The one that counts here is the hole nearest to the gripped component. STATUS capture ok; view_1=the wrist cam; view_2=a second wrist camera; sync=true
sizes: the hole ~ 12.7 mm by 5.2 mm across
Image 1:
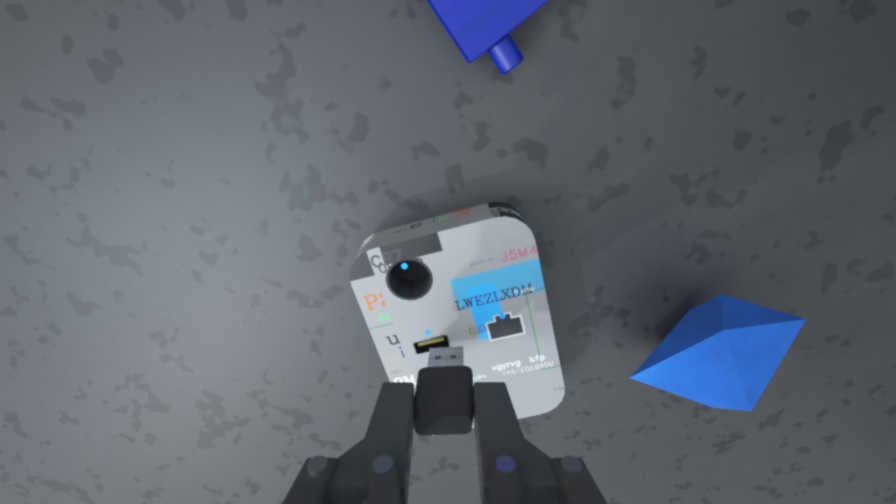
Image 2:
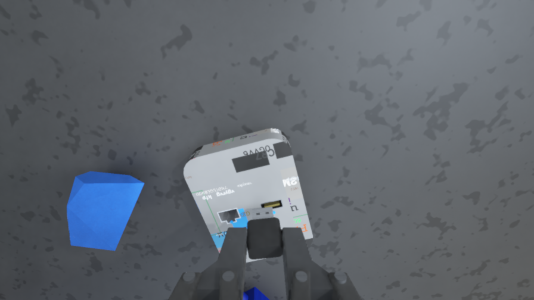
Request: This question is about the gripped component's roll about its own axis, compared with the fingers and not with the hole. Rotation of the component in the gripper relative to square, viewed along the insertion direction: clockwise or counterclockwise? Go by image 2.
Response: Counterclockwise
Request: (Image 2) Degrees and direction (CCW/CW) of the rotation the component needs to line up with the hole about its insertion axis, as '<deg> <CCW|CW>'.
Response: 10.0 CCW
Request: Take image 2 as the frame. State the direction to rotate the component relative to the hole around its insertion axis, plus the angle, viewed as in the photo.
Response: counterclockwise, 10.0°
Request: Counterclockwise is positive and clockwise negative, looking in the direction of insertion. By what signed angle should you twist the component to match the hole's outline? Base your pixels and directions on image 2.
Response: +10.0°
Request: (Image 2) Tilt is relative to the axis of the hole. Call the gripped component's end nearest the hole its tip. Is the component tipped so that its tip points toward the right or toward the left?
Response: Its tip points toward the left.
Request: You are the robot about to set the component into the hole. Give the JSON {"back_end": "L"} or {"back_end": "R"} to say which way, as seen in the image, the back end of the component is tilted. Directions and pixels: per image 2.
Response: {"back_end": "R"}
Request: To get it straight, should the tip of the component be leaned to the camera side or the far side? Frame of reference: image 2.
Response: Lean it 1.6° to the camera side.
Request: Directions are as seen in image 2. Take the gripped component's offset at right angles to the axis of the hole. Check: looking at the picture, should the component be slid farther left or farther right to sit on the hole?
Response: Farther right
